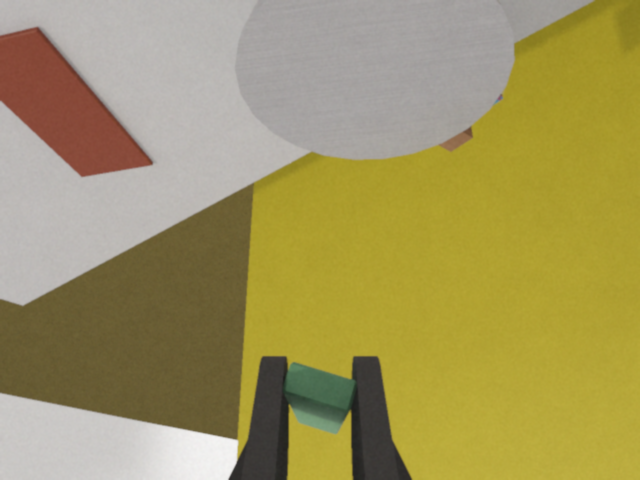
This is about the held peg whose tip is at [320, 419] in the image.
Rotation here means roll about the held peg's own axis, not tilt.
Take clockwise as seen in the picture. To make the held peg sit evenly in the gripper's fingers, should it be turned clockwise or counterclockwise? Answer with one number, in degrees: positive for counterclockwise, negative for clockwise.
+16.8
